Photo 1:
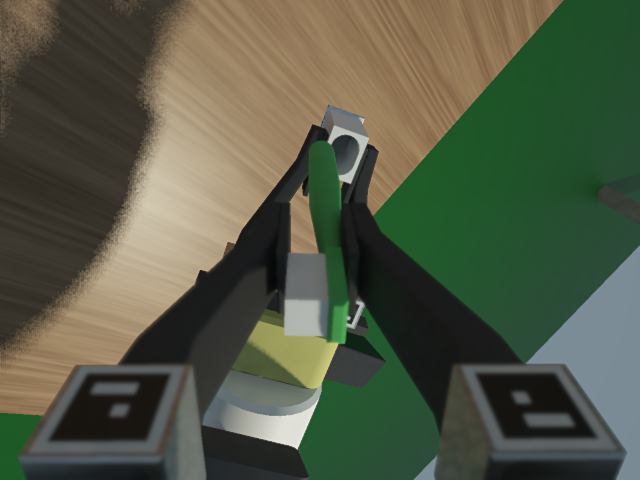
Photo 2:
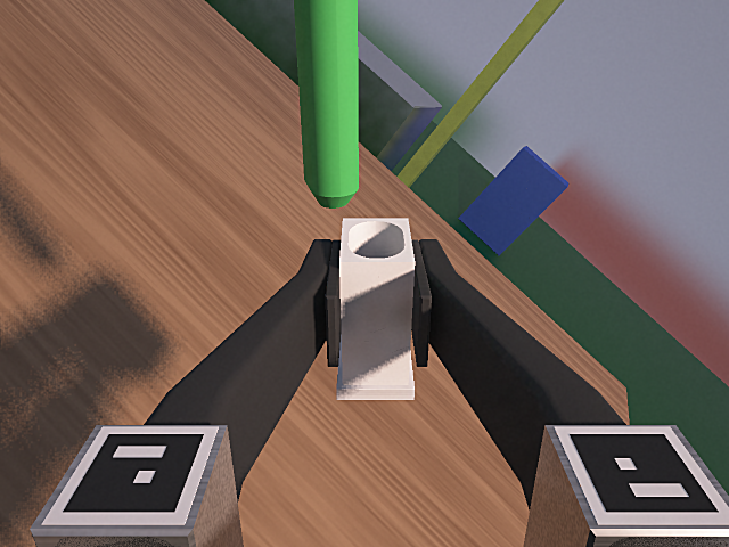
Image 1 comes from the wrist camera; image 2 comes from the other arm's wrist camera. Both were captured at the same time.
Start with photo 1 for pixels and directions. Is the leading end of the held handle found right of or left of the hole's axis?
Left

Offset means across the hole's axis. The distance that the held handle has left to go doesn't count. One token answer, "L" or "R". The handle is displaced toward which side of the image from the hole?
L

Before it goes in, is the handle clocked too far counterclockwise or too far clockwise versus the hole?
counterclockwise

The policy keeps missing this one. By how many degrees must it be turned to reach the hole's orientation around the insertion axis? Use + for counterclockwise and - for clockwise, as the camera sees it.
-17.4°

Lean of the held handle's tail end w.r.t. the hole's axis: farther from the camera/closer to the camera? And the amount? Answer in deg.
0.0 degrees

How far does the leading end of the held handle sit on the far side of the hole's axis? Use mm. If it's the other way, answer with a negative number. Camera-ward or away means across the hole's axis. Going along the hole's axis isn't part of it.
-4

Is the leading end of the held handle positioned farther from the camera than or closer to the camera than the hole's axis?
Closer
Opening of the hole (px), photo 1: (342, 155)
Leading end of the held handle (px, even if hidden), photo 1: (320, 157)
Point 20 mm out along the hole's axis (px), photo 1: (345, 168)
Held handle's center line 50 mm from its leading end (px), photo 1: (325, 199)
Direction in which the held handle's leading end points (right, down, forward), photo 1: [-0.03, -0.44, 0.90]
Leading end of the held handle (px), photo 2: (331, 199)
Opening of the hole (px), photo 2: (376, 238)
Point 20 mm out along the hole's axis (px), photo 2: (377, 157)
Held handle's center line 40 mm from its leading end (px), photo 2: (324, 4)
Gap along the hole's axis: 11 mm
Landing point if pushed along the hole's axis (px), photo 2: (332, 241)
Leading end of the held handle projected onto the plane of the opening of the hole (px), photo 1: (320, 150)
